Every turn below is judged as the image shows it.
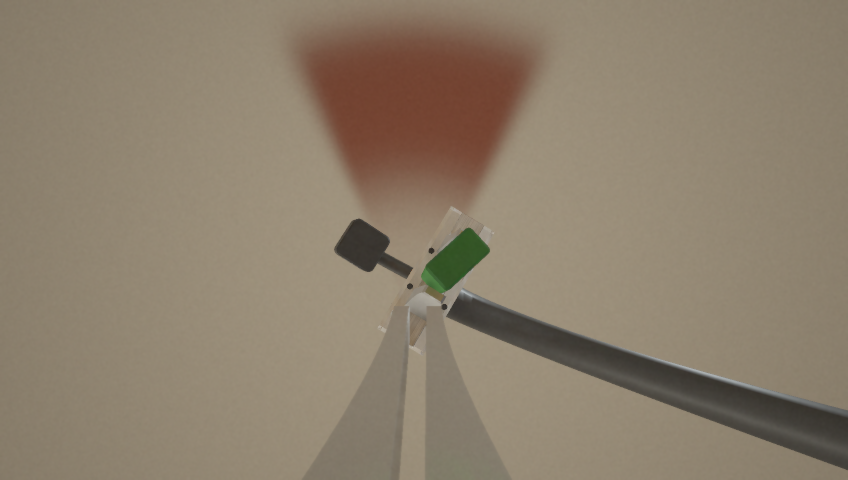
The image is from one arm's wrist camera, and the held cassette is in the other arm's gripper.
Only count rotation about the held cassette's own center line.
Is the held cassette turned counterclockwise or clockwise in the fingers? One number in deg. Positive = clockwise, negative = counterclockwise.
+17
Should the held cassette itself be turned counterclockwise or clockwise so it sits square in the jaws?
counterclockwise
